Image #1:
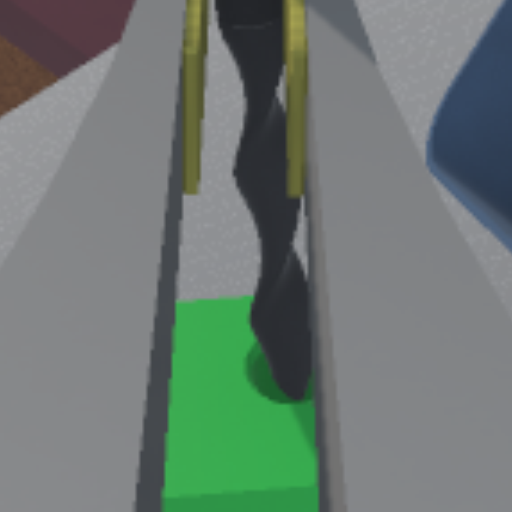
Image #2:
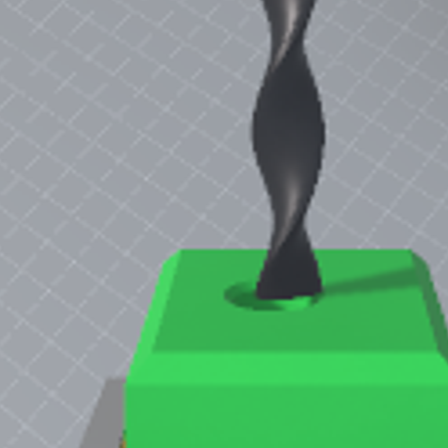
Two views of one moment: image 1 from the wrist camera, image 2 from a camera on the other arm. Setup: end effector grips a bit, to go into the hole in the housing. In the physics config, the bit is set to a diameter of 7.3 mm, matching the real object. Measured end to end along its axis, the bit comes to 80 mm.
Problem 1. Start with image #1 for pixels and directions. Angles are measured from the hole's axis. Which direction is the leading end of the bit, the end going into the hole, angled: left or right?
right
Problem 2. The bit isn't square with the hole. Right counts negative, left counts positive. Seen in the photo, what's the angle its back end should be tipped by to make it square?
-2.9°
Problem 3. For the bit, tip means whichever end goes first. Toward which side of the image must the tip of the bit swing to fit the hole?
Left
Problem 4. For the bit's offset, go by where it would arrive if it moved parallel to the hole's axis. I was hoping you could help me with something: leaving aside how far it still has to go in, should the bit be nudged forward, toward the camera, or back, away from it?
back
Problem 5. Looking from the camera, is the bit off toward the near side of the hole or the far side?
Near side
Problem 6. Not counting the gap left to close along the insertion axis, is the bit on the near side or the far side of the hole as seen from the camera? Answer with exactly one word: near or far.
near
